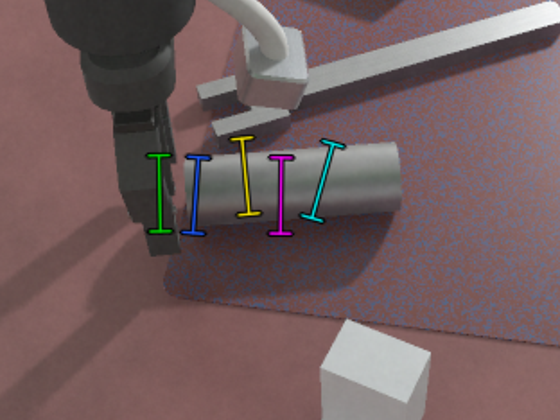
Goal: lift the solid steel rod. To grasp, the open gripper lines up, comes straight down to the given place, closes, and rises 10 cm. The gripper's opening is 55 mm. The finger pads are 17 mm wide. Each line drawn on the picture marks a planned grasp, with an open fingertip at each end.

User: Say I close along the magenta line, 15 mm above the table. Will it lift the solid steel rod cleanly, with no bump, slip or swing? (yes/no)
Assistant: yes
